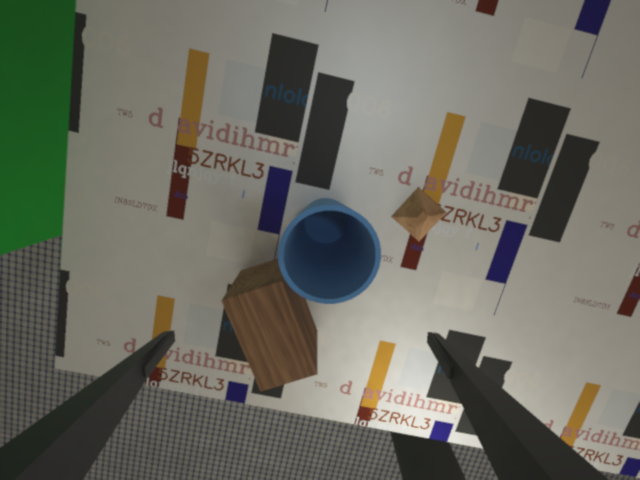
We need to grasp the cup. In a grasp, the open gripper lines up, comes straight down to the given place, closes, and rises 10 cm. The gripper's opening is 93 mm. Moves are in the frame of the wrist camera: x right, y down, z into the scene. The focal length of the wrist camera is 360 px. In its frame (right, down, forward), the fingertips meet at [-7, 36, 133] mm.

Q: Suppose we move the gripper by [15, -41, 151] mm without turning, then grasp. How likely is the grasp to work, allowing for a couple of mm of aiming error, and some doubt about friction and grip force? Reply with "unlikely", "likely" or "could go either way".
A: likely

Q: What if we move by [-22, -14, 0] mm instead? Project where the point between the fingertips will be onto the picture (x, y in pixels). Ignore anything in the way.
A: [242, 298]

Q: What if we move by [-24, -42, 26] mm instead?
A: [250, 226]

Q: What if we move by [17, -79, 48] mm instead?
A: [341, 154]

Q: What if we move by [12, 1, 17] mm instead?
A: [331, 327]

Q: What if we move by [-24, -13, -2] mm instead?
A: [234, 300]

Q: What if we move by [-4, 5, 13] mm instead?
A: [293, 338]

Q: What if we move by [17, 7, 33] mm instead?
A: [342, 331]

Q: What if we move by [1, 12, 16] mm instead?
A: [306, 355]
